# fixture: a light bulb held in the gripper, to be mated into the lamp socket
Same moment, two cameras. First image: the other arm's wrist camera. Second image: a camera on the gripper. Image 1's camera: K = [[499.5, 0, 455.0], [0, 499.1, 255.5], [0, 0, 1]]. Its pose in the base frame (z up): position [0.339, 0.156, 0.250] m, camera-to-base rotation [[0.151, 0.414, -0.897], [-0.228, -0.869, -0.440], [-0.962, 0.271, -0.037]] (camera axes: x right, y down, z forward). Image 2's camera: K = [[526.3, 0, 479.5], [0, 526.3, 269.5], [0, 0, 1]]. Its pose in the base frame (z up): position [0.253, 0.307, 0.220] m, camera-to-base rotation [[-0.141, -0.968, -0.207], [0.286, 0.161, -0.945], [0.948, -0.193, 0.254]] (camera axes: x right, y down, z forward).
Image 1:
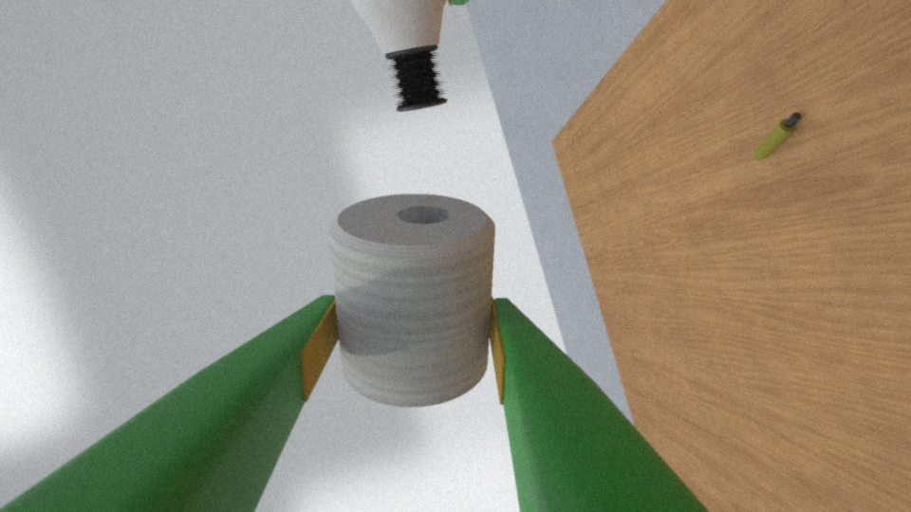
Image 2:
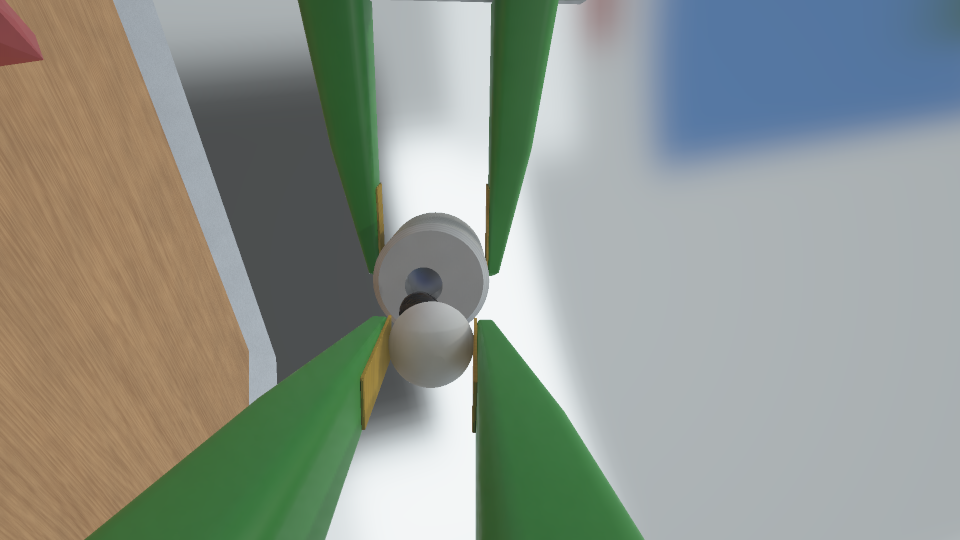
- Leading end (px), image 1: (422,107)
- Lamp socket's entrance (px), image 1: (423,214)
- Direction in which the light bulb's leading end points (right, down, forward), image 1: [0.17, 0.92, 0.35]
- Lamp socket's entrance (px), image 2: (423,285)
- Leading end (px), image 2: (419,310)
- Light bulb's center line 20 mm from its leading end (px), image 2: (427,332)
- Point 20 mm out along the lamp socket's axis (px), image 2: (420,298)
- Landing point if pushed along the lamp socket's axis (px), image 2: (424,289)
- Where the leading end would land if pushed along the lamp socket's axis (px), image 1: (423,212)
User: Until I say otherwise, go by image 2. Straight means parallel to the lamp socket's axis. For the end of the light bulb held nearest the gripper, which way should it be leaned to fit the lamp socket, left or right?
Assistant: left
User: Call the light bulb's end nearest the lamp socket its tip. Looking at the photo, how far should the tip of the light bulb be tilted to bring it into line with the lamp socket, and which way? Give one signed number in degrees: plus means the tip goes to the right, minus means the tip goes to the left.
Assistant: 11°
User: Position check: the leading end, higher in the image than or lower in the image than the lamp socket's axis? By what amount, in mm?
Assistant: 1.5 mm lower
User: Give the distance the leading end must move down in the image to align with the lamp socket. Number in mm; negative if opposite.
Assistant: -1.5
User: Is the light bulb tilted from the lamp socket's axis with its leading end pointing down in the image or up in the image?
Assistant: Up
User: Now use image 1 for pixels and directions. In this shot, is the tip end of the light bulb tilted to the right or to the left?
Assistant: It's tilted to the right.
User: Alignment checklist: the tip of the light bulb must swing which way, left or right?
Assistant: left
